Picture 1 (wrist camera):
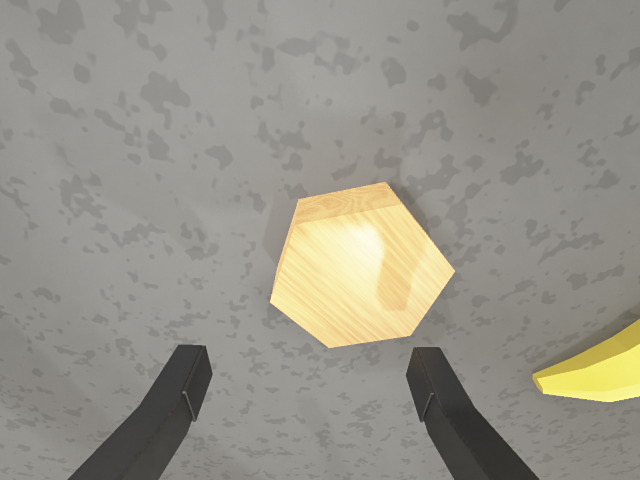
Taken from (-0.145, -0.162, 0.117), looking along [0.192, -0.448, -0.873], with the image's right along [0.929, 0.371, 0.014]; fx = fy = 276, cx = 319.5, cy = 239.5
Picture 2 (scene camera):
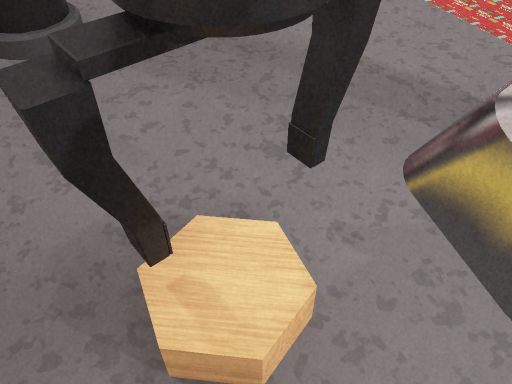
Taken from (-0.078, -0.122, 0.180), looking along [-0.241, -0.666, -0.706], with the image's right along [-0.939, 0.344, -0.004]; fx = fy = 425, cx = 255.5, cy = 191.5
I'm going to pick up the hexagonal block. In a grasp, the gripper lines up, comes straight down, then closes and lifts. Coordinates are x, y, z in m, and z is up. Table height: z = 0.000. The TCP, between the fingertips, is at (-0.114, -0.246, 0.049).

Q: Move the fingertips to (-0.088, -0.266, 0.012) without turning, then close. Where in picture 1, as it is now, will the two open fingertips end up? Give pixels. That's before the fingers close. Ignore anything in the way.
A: (275, 335) and (412, 336)

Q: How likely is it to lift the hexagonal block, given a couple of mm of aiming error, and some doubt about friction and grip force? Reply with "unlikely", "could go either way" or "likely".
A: unlikely

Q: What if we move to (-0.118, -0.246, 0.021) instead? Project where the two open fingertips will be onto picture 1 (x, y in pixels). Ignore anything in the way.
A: (220, 304) and (383, 306)

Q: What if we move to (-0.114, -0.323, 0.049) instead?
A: (179, 456) and (329, 456)

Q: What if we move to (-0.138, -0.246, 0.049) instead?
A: (142, 344) and (352, 346)

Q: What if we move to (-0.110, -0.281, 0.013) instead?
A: (227, 344) and (363, 345)

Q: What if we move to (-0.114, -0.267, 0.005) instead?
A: (229, 313) and (365, 314)

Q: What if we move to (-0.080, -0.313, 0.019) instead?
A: (263, 398) and (386, 399)

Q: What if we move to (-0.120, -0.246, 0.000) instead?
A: (229, 275) and (371, 277)
